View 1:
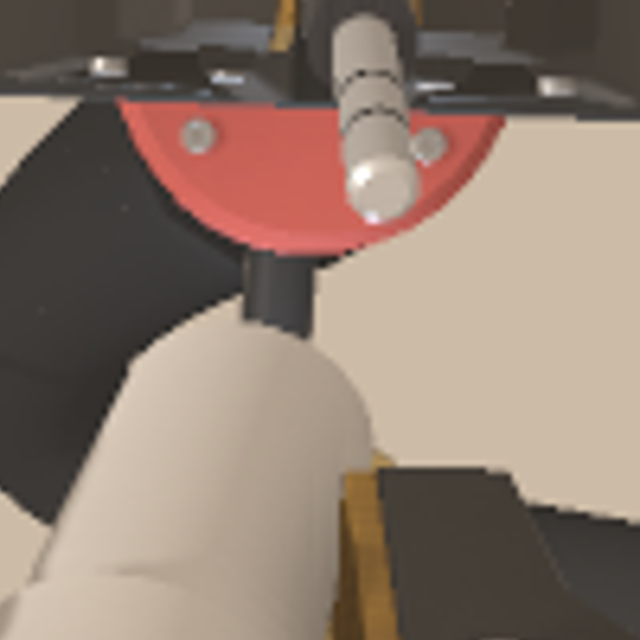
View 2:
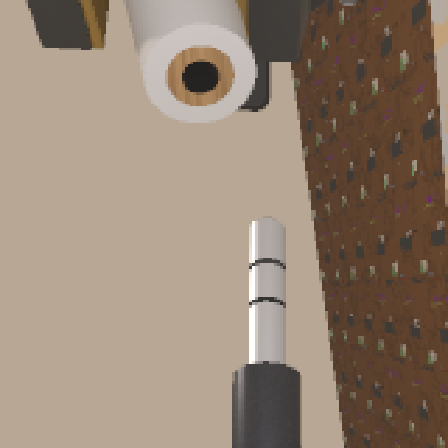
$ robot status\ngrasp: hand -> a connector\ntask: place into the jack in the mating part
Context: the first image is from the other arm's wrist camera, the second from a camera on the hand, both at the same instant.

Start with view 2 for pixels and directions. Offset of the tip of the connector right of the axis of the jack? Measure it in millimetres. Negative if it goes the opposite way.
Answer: 4.7
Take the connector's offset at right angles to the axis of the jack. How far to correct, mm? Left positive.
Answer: 4.7 mm
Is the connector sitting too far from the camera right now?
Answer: Yes
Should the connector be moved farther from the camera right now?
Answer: No
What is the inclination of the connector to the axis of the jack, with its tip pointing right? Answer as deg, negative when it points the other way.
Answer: 13.4
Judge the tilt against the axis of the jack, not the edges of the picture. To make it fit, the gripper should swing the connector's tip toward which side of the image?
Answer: Left
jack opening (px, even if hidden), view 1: [246, 433]
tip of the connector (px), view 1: [384, 195]
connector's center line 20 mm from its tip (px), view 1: [369, 88]
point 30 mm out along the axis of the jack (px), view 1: [317, 245]
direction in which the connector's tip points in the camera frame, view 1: [0.02, 0.68, -0.73]
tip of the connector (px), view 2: [267, 225]
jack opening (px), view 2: [200, 77]
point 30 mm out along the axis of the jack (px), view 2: [236, 213]
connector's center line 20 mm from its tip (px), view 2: [267, 324]
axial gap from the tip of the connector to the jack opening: 27.5 mm
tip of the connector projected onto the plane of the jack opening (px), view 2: [235, 107]
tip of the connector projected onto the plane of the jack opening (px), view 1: [327, 366]
